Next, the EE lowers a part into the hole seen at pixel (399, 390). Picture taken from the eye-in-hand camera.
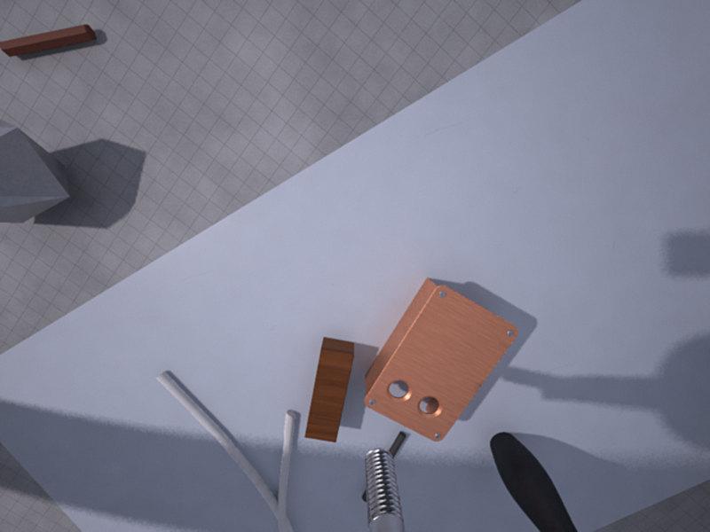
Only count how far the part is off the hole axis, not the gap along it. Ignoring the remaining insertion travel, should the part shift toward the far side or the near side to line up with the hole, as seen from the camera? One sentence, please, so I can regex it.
It should shift toward the far side.

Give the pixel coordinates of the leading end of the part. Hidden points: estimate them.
(378, 459)

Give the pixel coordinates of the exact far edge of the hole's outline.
(400, 399)

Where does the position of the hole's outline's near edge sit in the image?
(397, 381)

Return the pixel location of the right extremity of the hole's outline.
(409, 388)

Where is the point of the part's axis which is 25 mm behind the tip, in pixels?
(385, 522)

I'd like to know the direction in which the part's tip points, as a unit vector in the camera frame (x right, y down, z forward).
[-0.01, -0.18, 0.98]

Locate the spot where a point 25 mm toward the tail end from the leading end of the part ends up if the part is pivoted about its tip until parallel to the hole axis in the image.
(385, 522)

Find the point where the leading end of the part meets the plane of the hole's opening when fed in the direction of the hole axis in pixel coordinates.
(369, 364)
